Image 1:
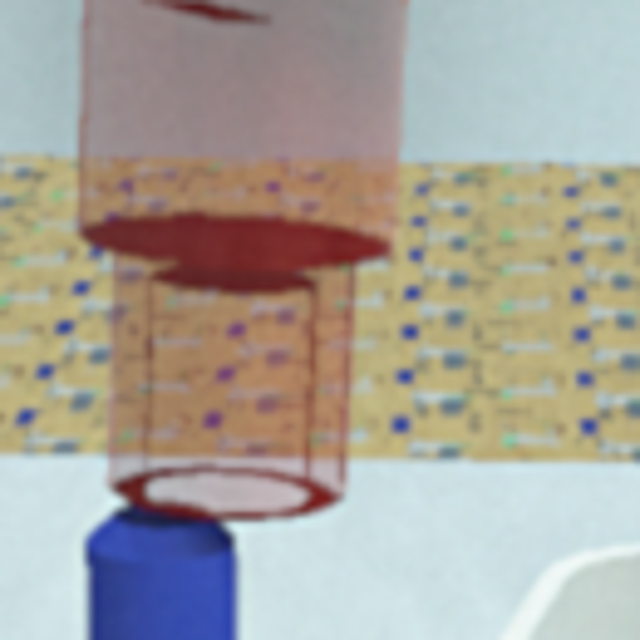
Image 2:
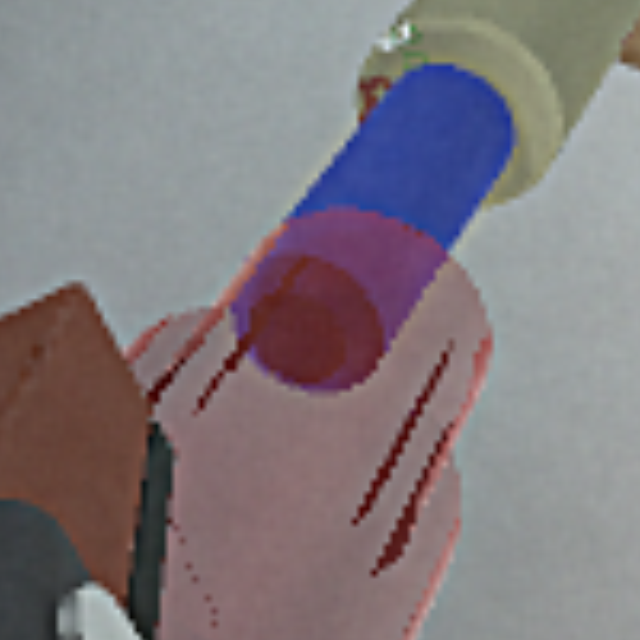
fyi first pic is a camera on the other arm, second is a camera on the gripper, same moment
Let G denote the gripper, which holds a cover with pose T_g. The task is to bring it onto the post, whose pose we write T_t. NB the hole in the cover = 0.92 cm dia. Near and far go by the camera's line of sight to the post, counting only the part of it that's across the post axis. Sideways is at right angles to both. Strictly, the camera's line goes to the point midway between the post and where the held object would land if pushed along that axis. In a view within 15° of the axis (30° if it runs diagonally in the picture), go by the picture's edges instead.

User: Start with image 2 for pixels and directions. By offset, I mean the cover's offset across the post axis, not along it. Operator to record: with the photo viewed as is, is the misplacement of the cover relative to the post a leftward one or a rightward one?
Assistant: Rightward
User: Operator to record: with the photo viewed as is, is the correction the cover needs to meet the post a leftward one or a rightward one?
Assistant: Leftward
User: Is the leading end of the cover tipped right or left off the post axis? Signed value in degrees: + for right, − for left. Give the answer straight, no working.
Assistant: -1
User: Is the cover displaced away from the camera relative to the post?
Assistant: No
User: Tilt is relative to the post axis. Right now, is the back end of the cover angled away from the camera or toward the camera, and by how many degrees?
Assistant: Toward the camera, 3 degrees
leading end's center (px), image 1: (226, 492)
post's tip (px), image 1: (160, 514)
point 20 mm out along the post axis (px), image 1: (154, 156)
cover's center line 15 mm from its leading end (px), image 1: (236, 227)
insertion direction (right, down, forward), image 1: [-0.01, 0.93, 0.37]
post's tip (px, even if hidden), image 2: (295, 338)
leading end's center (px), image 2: (362, 326)
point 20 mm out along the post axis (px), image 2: (133, 565)
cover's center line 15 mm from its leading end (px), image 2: (265, 485)
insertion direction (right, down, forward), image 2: [0.42, -0.47, 0.77]
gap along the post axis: 0.0006 m
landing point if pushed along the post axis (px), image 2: (366, 320)
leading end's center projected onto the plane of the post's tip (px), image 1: (226, 502)
